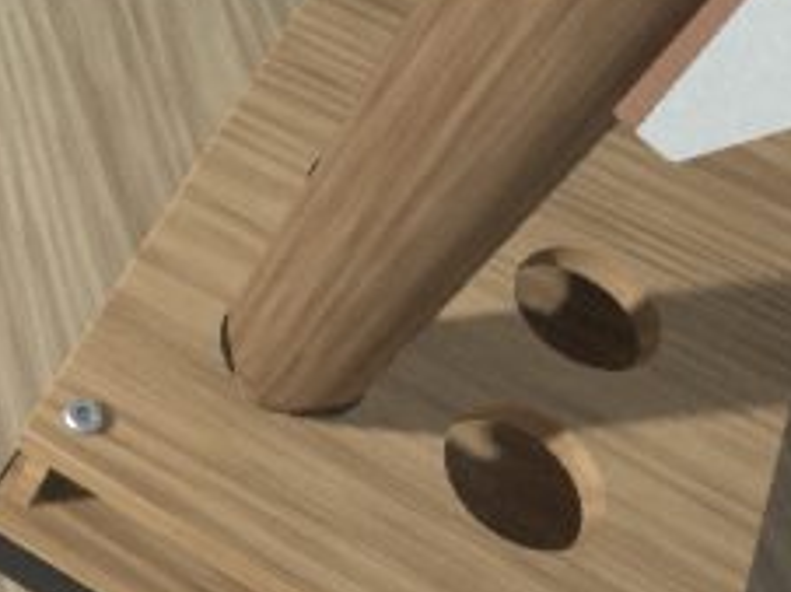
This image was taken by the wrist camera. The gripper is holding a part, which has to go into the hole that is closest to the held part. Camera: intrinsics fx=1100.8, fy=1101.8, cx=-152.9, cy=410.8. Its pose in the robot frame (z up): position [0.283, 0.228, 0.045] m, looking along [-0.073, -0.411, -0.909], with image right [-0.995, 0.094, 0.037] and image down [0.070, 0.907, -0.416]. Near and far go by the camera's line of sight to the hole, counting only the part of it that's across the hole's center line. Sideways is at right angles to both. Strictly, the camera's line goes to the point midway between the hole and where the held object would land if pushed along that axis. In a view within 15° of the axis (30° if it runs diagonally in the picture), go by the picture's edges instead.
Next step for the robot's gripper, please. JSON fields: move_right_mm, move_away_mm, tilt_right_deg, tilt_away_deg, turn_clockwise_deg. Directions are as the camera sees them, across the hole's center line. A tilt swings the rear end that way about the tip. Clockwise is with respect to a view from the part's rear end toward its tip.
{"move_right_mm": -0.2, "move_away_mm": 10.5, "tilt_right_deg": 2, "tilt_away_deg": 4, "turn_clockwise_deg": 0}
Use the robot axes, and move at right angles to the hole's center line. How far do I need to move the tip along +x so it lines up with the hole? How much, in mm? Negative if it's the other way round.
-7.7
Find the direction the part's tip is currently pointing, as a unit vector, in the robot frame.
[-0.03, 0.03, -1.00]
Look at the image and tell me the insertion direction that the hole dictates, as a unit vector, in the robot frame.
[0.05, 0.06, -1.00]
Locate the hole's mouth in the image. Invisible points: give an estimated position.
[296, 350]
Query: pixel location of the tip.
[272, 380]
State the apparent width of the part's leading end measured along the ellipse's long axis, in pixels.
76
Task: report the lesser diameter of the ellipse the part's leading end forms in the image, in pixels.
61
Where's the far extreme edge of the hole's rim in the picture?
[334, 304]
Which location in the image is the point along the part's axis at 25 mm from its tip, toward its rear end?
[360, 264]
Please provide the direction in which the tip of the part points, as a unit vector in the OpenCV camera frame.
[-0.01, 0.44, 0.90]
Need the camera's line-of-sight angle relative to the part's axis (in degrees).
35
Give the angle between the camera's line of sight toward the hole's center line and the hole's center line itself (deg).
41
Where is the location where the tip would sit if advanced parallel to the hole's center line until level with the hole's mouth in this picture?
[255, 402]
